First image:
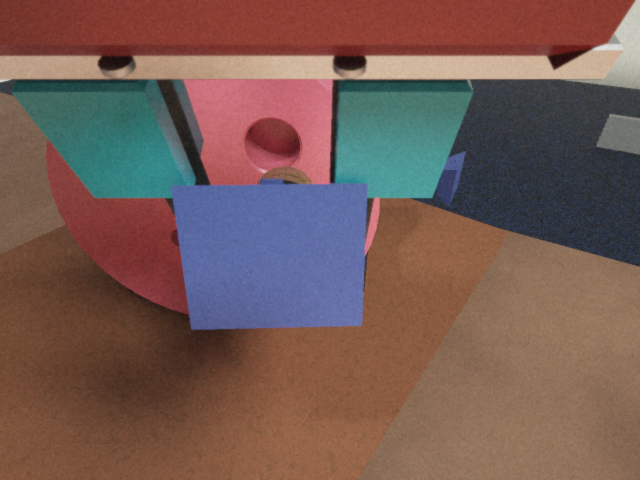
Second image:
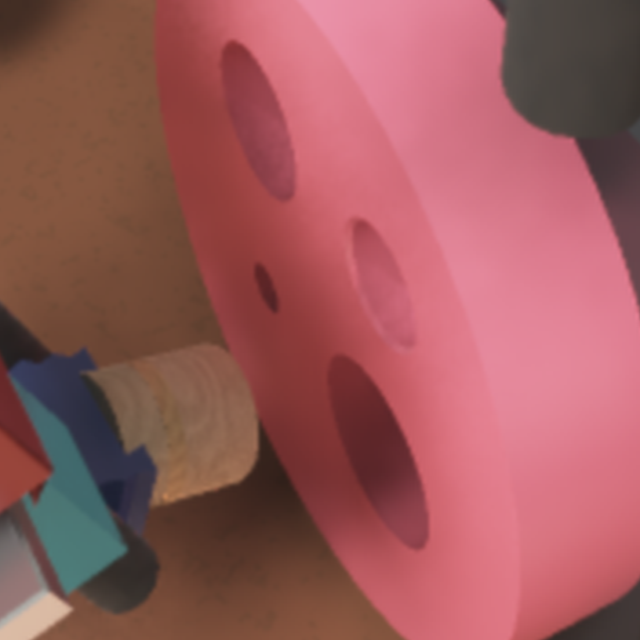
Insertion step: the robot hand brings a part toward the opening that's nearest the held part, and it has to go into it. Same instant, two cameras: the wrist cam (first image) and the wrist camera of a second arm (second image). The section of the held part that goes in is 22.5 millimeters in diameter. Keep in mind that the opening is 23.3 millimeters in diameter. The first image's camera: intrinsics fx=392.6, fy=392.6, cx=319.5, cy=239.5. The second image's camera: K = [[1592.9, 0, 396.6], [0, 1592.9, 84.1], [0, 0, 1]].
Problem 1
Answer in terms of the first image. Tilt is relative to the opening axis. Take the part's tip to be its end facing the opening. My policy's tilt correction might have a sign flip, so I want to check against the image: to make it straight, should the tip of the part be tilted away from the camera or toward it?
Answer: The tip should be tilted toward the camera.
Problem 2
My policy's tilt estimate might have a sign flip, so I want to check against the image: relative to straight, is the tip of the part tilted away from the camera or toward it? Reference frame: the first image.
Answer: The tip is tilted away from the camera.
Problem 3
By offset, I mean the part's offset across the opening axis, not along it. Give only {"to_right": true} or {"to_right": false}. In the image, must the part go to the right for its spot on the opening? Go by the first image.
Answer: {"to_right": false}
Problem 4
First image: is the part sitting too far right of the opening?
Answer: yes
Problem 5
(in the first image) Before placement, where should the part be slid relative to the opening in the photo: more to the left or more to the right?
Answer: It should be slid more to the left.
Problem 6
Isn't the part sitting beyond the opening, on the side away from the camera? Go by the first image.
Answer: Yes
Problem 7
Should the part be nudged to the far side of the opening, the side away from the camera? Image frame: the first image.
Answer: No
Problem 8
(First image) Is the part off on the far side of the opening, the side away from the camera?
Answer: Yes
